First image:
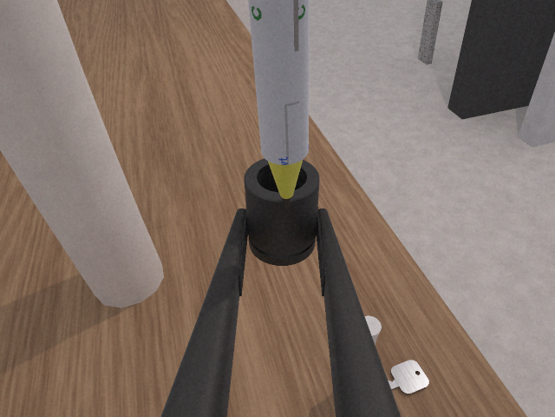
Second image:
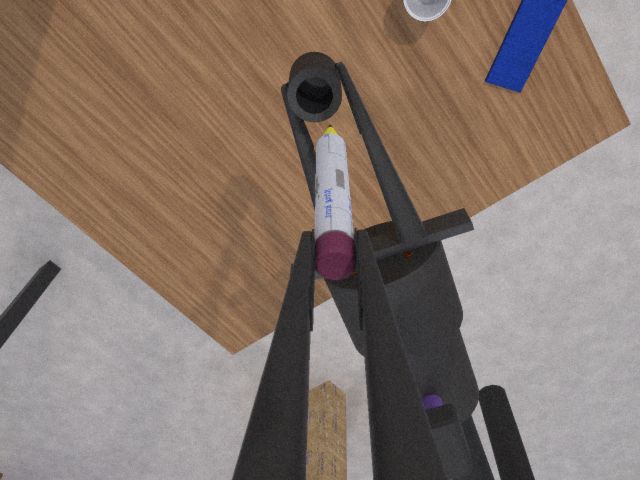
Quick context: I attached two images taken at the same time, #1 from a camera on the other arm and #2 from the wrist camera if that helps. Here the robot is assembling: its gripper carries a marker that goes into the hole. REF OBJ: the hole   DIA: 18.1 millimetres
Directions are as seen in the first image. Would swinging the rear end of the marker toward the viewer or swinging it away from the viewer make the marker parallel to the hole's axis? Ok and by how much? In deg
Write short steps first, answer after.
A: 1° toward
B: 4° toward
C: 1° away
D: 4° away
If it were straight, the marker would be seen about 49° from end-on
It's seen about 45° from end-on
Its rear end leans 49 - 45 = 4° toward the viewer, so its leading end points away from the viewer
Answer: D
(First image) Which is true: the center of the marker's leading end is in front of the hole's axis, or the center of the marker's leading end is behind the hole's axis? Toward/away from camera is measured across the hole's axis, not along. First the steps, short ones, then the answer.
The first image: leading end at (287, 207), hole at (281, 176)
The second image: leading end at (330, 125), hole at (314, 95)
Let g be the gap along the axis, d the offset away from the first image's camera, and s the offset to the right in the first image
s ≈ 1.8 mm
In the first image it looks -10.2 mm out along the axis: 0.8 g + 0.6 d = -10.2
In the second image it looks 14.6 mm out along the axis: 0.29 g - 0.89 d - 0.35 s = 14.6
Solving: g = 0.1 mm, d = -17.1 mm
Answer: in front
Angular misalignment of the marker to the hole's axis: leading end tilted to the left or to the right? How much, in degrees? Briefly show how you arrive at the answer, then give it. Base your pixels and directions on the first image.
Leading end at (287, 207)
50 mm back along its center line: (281, 65)
If it were straight, that would be at (288, 60)
The difference has a component of 6.7 px to the left
At about 3.94 px/mm, that's 6.7 / 3.94 = 1.7 mm
Its rear end leans asin(1.7 / 50) = 2° that way, so its leading end points to the right
Answer: right, 2°
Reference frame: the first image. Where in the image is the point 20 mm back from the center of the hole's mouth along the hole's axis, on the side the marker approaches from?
(281, 128)
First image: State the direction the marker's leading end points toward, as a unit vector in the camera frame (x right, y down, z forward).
[0.03, 0.72, 0.69]
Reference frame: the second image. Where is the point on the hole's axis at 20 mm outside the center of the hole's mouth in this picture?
(314, 109)
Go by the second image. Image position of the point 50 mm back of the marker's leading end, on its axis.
(331, 175)
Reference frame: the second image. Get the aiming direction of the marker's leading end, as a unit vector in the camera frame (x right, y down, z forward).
[-0.01, -0.59, 0.81]
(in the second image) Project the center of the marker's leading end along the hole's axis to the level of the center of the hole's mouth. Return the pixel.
(330, 125)
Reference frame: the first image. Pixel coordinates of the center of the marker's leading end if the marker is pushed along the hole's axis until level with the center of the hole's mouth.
(287, 207)
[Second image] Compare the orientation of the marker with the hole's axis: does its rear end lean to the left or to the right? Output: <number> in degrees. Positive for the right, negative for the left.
-1
